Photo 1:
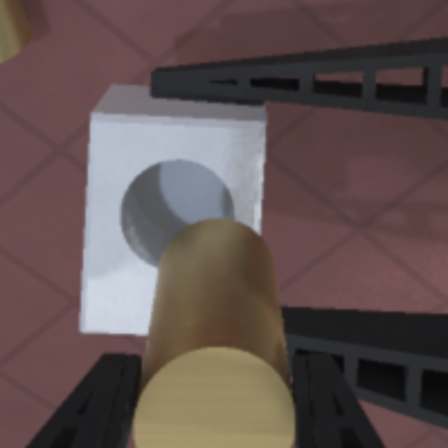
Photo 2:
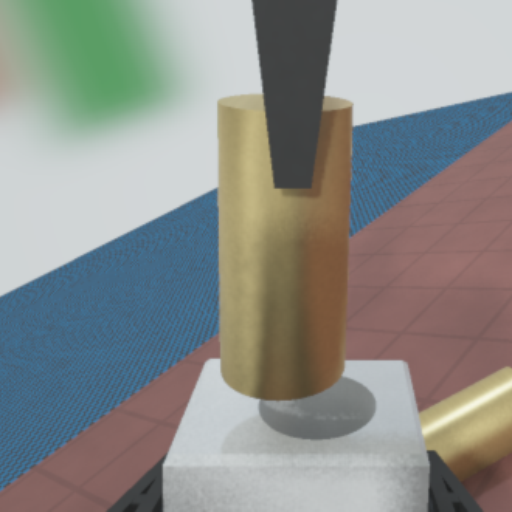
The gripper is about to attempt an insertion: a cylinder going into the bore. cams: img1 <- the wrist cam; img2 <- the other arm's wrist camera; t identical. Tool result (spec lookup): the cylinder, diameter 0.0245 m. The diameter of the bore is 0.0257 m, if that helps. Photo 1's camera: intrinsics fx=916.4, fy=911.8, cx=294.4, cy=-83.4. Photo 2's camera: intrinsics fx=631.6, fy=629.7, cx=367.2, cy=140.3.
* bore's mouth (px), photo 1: (177, 215)
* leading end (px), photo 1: (216, 275)
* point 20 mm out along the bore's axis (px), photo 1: (168, 251)
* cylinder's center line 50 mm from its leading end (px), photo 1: (215, 415)
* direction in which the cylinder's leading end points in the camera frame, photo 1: [-0.08, -0.04, 1.00]
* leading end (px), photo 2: (283, 364)
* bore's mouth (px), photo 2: (317, 403)
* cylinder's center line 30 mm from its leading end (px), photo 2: (285, 220)
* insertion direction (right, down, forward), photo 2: [-0.03, 0.99, 0.15]
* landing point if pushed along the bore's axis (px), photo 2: (282, 430)
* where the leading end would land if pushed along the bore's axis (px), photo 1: (219, 247)
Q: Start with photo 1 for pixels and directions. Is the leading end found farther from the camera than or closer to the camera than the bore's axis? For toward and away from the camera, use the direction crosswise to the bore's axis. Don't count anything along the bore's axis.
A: farther
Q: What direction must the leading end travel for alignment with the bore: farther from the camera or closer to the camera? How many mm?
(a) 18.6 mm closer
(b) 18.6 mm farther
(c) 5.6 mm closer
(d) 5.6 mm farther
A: c
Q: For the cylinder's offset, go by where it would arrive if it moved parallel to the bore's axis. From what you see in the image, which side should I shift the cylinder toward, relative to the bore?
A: The left
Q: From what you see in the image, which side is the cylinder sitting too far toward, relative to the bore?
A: The right
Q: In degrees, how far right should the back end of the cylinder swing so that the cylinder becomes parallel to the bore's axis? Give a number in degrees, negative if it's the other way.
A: -3
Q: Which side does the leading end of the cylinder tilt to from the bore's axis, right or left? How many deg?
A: left, 3°
